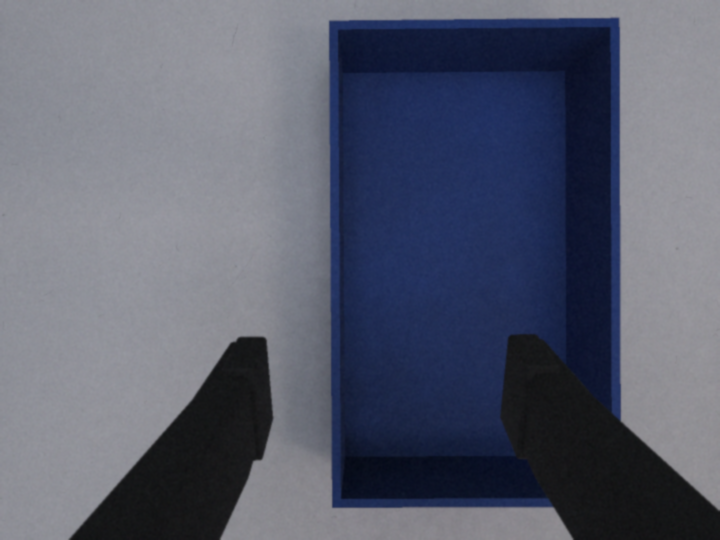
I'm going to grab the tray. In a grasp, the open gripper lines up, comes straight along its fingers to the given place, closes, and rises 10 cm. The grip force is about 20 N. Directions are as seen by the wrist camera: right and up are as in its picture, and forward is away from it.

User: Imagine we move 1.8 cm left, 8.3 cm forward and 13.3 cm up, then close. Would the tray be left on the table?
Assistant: Yes

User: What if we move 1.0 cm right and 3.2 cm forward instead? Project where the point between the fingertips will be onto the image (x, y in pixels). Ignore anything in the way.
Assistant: (413, 355)

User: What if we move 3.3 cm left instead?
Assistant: (245, 378)

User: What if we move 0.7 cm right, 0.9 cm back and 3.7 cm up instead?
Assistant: (419, 216)

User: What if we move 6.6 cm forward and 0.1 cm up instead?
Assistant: (377, 336)
